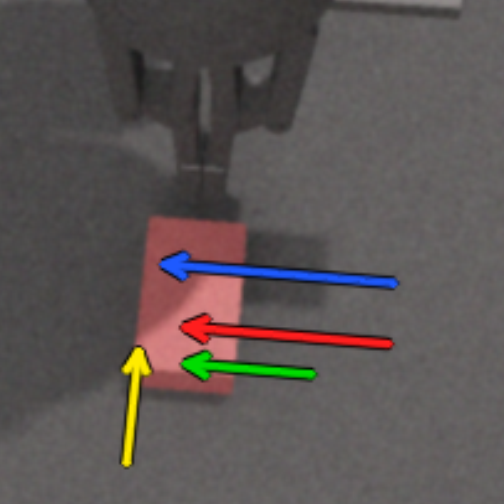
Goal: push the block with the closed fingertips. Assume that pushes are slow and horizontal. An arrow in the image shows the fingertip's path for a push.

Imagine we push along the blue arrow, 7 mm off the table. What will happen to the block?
It slides, and turns counterclockwise by about 50° (seen from above).
